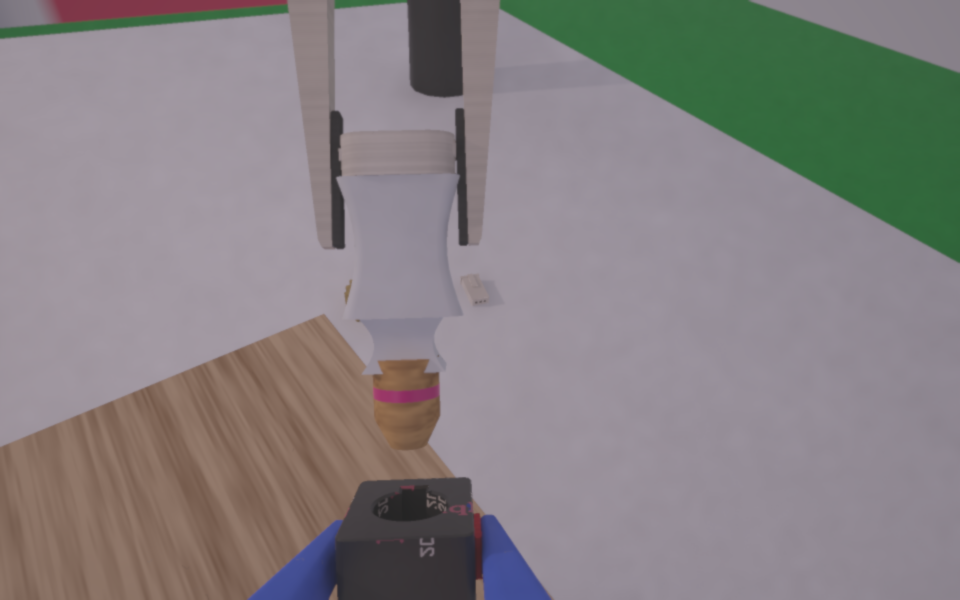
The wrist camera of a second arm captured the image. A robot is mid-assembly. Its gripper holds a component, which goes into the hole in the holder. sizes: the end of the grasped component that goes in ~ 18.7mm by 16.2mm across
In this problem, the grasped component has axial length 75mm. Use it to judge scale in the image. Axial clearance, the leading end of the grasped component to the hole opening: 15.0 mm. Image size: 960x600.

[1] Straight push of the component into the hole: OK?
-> Yes. It's lined up and straight, so guide it straight in.

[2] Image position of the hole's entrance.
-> [410, 504]

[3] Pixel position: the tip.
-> [408, 444]

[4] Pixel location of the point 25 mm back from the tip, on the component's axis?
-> [405, 343]

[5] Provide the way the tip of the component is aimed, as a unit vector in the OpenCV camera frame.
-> [0.03, 1.00, 0.06]

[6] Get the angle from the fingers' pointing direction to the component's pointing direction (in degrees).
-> 8

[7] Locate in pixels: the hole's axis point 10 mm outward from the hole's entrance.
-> [409, 464]

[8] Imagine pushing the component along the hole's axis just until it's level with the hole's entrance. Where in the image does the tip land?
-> [410, 504]

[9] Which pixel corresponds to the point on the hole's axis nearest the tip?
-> [408, 444]
